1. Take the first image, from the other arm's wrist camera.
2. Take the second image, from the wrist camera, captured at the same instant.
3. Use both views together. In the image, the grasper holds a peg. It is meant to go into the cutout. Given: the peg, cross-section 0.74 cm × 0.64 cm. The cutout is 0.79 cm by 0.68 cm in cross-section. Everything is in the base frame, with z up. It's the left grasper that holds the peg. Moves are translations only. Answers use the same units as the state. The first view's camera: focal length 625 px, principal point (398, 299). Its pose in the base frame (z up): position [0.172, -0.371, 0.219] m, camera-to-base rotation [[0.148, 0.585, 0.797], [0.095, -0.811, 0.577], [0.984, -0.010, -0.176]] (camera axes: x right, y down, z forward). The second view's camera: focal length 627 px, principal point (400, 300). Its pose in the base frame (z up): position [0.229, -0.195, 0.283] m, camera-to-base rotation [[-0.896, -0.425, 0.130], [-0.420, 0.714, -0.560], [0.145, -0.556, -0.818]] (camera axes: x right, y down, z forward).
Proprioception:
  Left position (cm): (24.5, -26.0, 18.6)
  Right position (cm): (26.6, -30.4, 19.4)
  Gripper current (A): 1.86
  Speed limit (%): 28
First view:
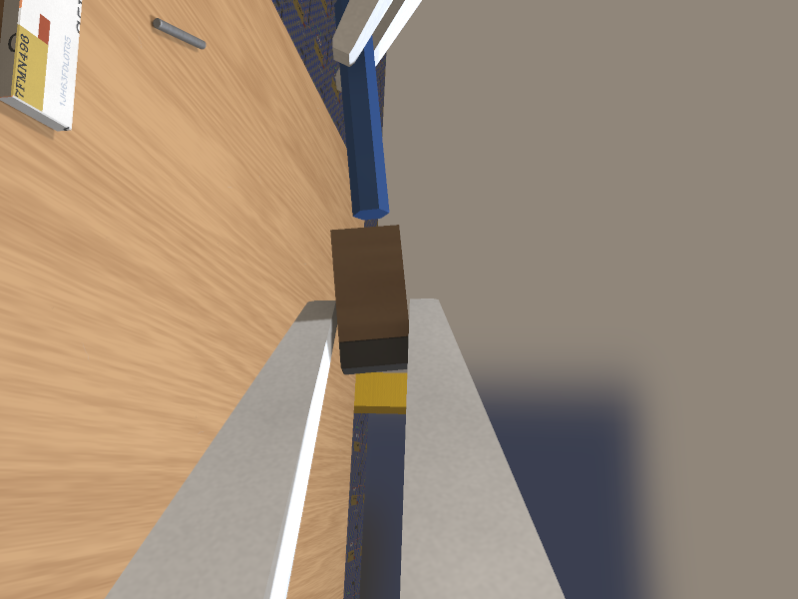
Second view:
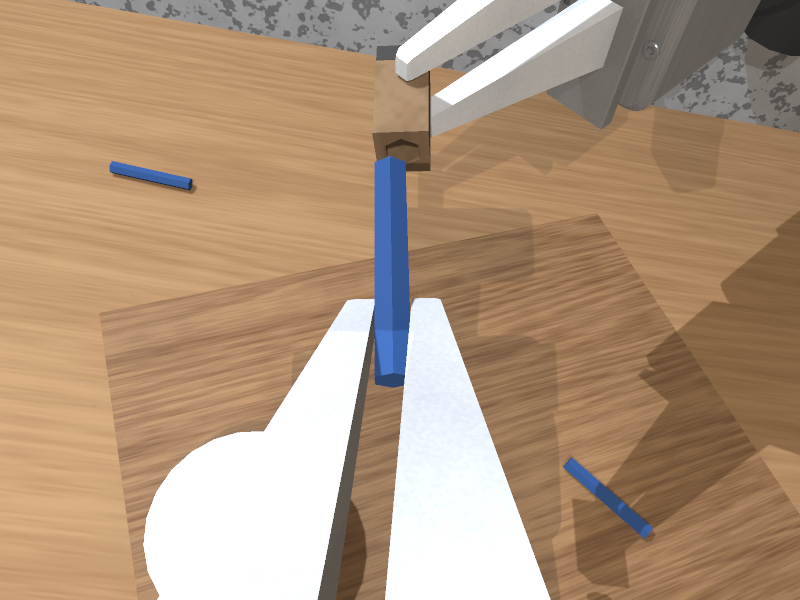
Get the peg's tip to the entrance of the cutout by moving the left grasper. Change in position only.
(0.0, -0.6, 0.0)
